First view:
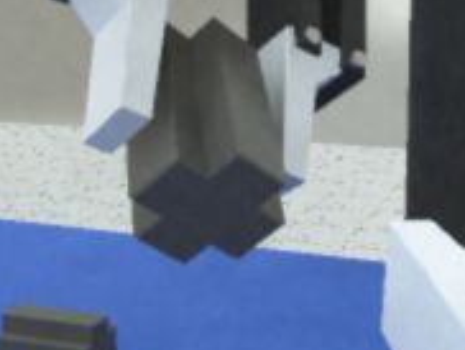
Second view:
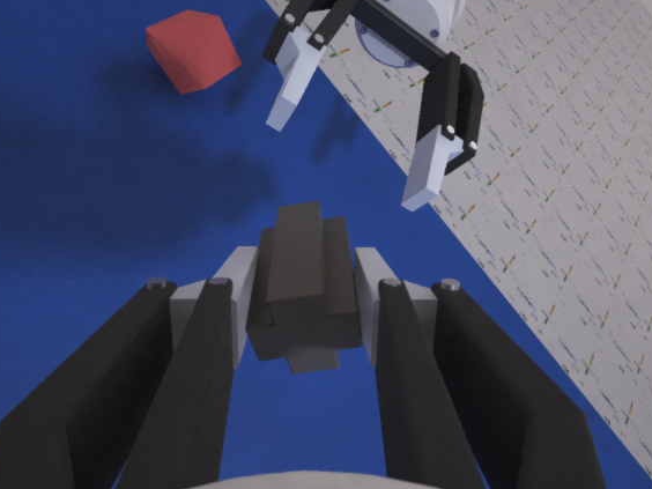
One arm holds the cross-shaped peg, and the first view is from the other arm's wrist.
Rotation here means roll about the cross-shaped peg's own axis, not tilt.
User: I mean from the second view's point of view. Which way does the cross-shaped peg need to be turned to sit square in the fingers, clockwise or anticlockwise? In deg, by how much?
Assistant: 12° clockwise

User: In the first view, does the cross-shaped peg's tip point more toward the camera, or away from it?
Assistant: Toward

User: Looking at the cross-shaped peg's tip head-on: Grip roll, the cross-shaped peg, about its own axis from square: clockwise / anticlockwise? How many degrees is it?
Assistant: 12° clockwise
